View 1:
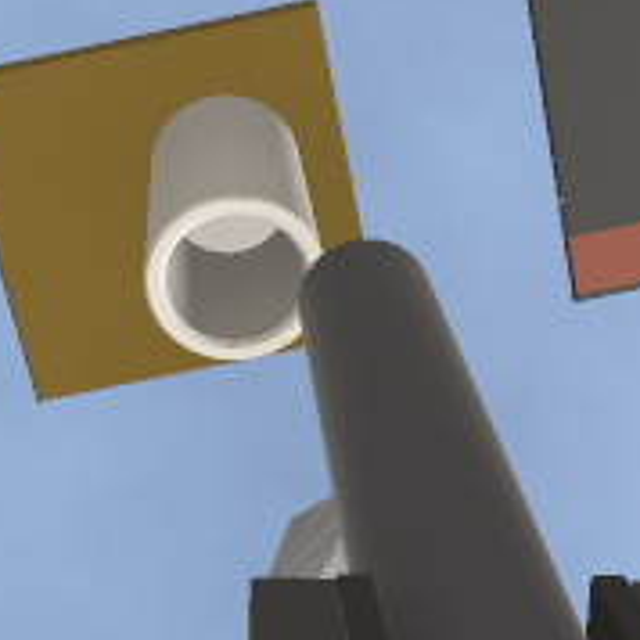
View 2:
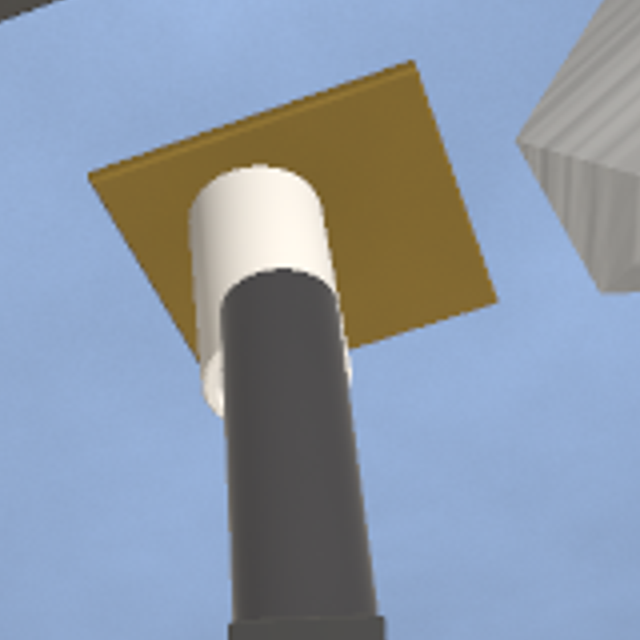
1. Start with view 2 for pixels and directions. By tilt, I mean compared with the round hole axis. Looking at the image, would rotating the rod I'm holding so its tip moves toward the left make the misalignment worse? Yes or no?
No

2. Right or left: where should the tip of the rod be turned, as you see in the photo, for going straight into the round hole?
left

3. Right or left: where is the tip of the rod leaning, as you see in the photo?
right

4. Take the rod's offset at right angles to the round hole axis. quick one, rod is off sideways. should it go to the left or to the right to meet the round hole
to the left

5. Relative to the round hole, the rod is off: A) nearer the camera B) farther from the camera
A
